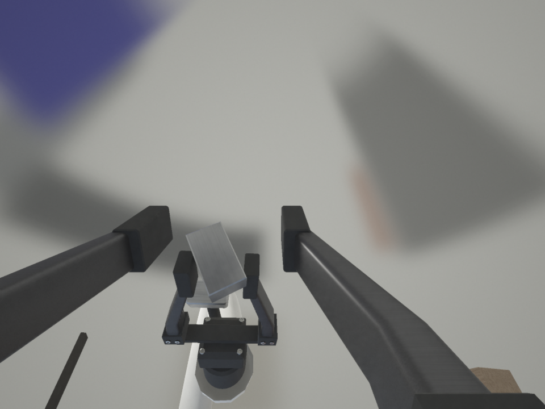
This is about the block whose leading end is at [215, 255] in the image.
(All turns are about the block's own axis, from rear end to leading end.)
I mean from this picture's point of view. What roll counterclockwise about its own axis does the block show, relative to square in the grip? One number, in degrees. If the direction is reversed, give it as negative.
+27.9
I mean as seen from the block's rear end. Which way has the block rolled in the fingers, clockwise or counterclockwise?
clockwise
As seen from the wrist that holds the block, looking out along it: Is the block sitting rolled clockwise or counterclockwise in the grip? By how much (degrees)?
27.9° clockwise
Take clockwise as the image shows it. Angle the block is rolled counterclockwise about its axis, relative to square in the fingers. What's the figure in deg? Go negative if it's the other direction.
+27.9
